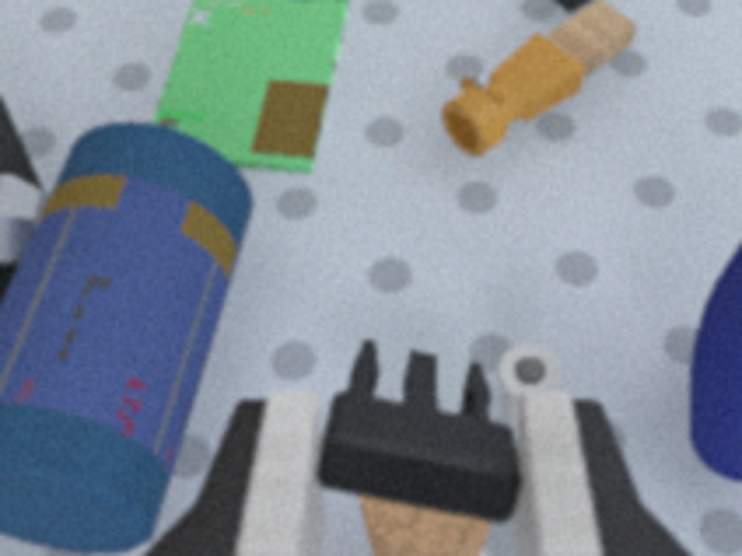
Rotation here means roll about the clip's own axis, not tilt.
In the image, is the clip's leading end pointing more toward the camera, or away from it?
away

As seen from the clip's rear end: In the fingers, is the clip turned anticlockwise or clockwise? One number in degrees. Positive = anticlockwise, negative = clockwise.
-12

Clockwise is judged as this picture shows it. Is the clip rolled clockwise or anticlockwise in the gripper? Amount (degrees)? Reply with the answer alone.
clockwise, 12°
